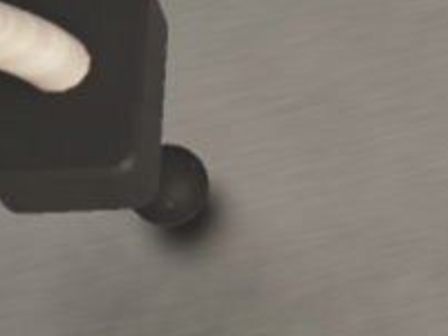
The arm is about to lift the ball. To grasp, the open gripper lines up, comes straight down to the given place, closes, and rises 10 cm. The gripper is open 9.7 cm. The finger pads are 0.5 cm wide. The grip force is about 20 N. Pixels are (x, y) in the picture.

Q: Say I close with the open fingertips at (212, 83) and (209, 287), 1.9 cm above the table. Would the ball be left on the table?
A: Yes
